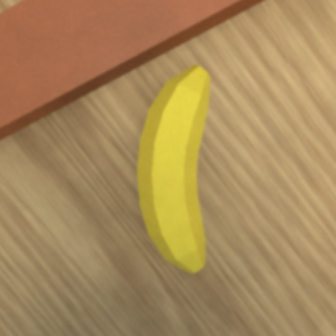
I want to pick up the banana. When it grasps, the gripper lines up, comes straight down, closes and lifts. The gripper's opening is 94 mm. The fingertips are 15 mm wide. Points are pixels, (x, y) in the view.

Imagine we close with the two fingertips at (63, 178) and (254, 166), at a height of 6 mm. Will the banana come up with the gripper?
Yes.
